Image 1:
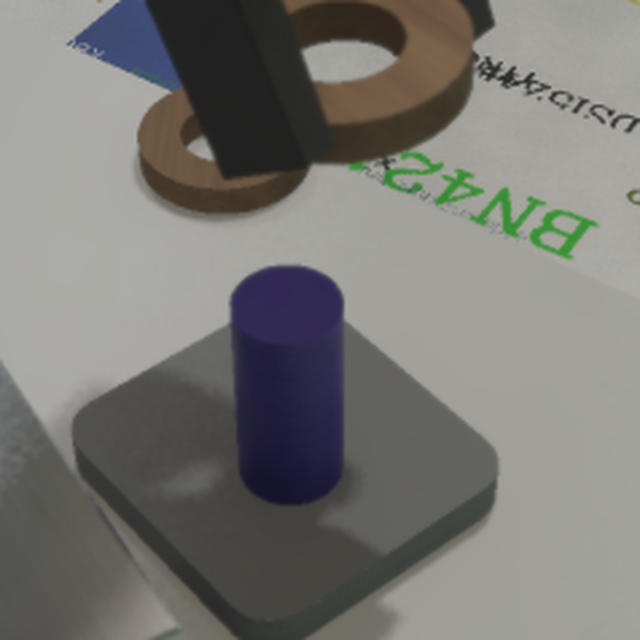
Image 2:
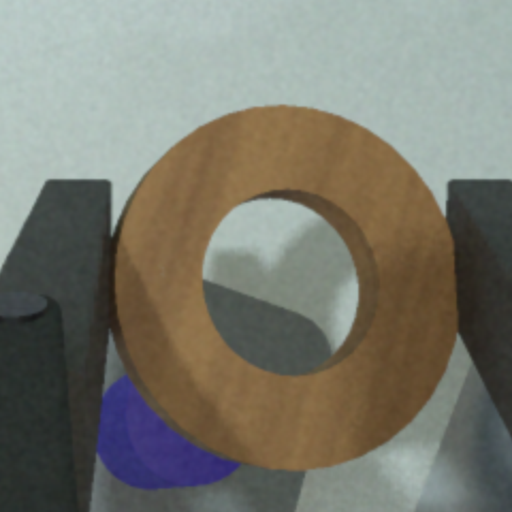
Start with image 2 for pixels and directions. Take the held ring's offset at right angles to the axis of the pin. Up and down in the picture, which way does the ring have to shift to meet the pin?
Down

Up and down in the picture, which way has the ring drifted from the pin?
Up

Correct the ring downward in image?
Yes

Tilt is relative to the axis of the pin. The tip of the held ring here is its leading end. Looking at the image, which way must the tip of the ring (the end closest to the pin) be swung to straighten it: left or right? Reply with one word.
right

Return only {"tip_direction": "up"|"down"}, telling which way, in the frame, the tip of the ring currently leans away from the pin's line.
{"tip_direction": "up"}
